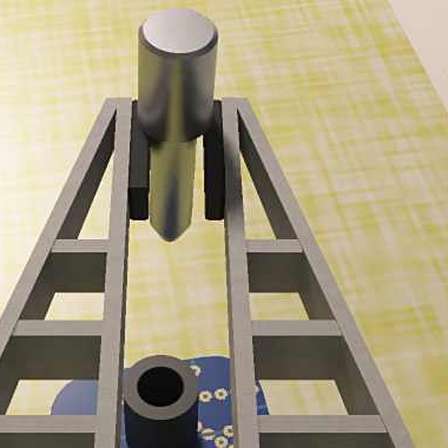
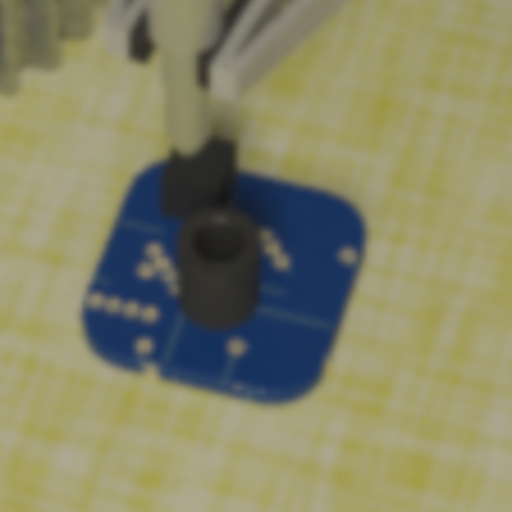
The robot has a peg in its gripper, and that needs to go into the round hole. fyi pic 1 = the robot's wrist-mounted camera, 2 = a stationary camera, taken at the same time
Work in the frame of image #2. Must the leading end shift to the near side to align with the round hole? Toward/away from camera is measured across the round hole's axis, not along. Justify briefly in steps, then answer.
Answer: Image #2: leading end at (188, 148), round hole at (218, 241)
Image #1: leading end at (169, 234), round hole at (160, 386)
Let g be the gap along the axis, d the offset away from image #2's camera, and s the offset to the right in image #2
s ≈ -3.6 mm
In image #2 it looks 10.6 mm out along the axis: 0.58 g + 0.81 d + 0.01 s = 10.6
In image #1 it looks 18.1 mm out along the axis: 0.56 g - 0.75 d - 0.35 s = 18.1
Solving: g = 24.3 mm, d = -4.3 mm
Answer: no

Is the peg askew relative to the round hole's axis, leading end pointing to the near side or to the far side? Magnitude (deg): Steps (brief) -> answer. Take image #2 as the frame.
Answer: If it were straight, the peg would be seen about 37° from end-on
It's seen about 40° from end-on
Its top leans 40 - 37 = 3° to the far side, so its leading end points to the near side
Answer: near side, 3°
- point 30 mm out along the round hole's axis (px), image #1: (158, 237)
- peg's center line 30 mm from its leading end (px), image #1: (177, 50)
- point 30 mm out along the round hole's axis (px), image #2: (220, 88)
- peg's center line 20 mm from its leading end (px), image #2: (185, 29)
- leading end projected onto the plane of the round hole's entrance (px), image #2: (188, 270)
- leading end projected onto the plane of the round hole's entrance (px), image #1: (170, 353)

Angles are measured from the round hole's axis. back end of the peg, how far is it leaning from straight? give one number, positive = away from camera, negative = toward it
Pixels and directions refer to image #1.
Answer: -3°

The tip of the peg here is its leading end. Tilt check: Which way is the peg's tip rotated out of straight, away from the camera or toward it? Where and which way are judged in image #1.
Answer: The tip is rotated 3° away from the camera.
